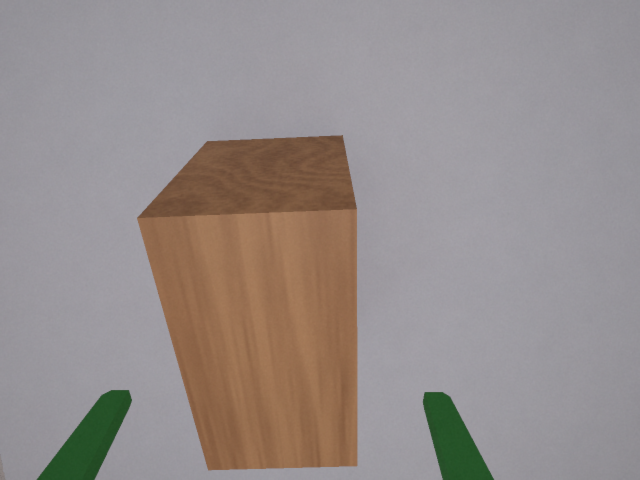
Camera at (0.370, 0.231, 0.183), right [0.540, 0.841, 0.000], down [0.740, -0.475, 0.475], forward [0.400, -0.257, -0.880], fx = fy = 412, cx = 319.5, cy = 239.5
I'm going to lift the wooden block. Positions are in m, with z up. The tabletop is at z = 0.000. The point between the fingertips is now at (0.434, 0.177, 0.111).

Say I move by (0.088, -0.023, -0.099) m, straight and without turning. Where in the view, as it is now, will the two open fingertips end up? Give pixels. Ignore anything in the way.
(286, 360) and (416, 360)

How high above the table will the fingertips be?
0.012 m

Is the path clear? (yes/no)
no
